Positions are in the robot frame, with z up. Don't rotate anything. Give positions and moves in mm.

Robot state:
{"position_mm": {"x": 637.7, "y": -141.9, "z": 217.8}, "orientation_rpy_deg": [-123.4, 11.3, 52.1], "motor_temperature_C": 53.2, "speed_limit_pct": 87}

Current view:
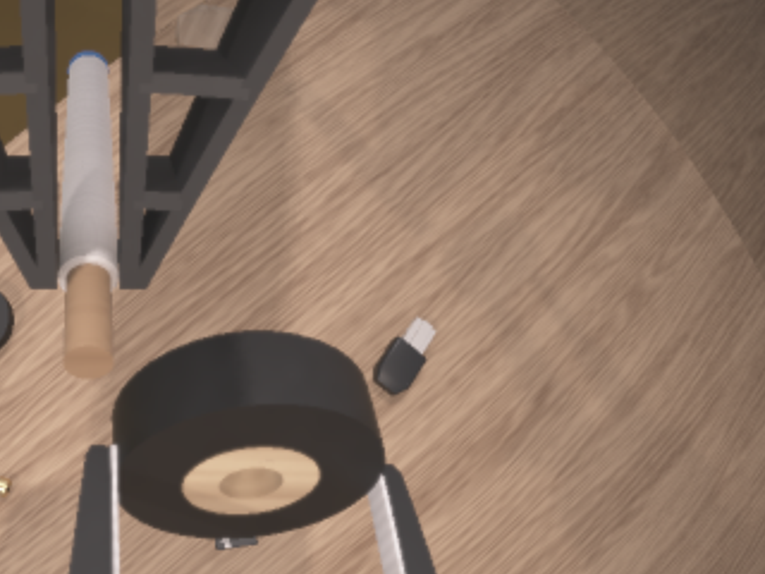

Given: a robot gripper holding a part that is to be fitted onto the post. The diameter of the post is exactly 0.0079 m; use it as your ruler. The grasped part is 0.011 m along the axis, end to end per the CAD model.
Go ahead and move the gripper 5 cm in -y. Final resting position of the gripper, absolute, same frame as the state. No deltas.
{"x": 637.7, "y": -191.9, "z": 217.8}
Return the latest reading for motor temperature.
53.2 C
